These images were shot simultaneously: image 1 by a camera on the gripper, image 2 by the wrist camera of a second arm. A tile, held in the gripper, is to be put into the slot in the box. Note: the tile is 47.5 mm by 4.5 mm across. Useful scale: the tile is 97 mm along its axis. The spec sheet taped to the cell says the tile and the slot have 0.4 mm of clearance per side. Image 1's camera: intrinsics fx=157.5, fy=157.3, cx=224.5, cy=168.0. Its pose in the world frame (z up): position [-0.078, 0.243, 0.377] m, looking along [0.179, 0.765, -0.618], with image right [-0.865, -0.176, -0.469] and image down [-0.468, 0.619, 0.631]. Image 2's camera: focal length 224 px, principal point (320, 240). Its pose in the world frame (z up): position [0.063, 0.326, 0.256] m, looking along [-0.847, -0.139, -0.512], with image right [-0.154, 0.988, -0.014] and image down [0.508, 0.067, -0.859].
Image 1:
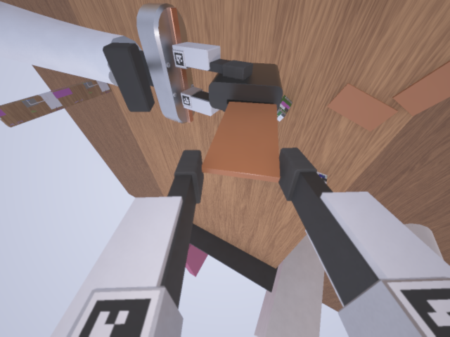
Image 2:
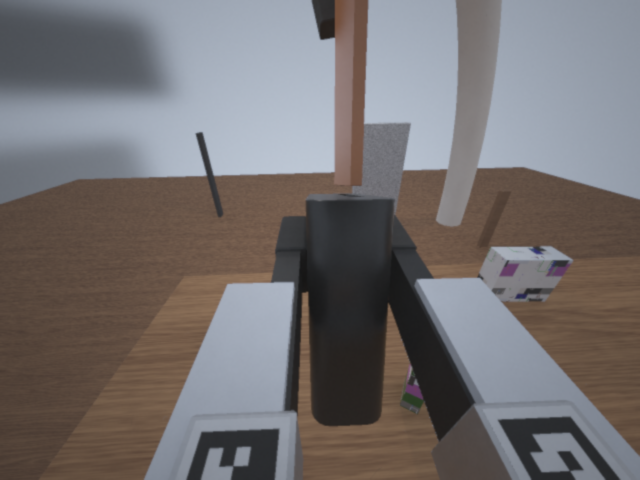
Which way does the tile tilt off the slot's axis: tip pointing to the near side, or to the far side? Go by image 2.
Far side

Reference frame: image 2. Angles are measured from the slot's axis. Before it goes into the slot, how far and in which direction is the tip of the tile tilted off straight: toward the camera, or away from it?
2° away from the camera

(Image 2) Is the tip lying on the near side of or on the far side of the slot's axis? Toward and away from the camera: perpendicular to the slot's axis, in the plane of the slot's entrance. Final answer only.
Far side

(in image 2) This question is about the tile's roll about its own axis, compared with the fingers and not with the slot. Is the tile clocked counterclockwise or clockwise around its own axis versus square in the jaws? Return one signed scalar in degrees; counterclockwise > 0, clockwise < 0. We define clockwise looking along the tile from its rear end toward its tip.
1

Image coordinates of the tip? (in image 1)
(252, 105)

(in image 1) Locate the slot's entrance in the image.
(249, 103)

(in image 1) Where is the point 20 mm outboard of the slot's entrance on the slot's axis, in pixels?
(248, 112)

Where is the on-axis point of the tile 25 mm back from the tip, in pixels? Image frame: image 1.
(249, 117)

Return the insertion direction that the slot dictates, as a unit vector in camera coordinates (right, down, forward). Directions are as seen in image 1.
[0.17, -0.71, 0.68]

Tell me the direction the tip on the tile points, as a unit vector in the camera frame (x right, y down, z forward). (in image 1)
[0.20, -0.71, 0.67]

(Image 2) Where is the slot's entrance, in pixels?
(347, 195)

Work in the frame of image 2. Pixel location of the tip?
(345, 185)

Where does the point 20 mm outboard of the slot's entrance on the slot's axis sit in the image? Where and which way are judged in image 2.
(348, 149)

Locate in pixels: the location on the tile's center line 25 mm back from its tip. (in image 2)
(346, 128)

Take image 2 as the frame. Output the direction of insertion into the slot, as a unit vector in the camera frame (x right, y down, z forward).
[0.01, 0.97, 0.22]

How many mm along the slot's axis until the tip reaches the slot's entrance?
4.5 mm

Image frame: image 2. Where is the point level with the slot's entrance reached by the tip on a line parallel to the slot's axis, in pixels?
(345, 194)

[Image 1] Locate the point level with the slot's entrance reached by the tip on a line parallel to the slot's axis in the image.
(252, 103)

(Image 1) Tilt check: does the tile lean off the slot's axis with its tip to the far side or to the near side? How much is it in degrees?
0°
